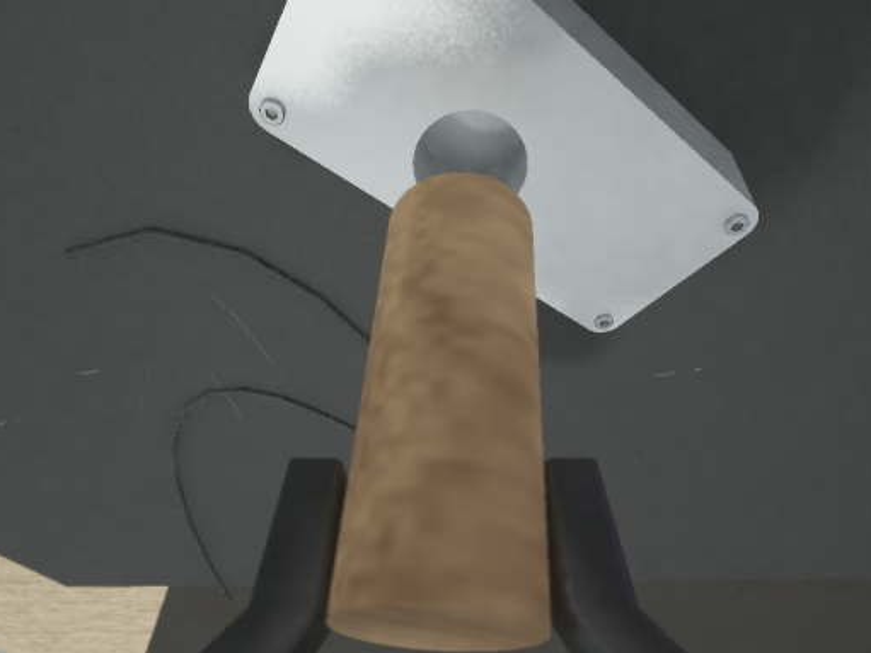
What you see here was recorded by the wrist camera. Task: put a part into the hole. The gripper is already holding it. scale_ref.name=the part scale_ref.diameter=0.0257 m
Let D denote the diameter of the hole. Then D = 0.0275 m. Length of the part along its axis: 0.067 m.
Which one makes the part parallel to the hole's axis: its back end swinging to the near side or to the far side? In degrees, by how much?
Near side, 4°

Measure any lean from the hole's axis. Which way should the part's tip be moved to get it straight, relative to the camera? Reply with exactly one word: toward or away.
away

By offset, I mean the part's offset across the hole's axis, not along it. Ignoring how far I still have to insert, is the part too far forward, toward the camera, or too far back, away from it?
It's too far forward.

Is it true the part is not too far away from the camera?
Yes

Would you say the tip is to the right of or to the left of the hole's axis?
Left

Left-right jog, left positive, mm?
-1 mm

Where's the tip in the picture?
[460, 235]

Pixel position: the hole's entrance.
[470, 168]

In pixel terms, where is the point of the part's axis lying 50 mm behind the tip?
[445, 493]

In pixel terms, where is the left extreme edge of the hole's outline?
[412, 166]

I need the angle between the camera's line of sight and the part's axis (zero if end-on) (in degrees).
41°

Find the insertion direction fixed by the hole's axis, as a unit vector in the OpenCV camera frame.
[0.05, -0.81, 0.59]

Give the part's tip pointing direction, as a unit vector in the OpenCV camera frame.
[0.06, -0.85, 0.53]

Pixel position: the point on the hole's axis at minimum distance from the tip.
[465, 285]

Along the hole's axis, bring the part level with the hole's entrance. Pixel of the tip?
[466, 119]

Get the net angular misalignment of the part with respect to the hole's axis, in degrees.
4°
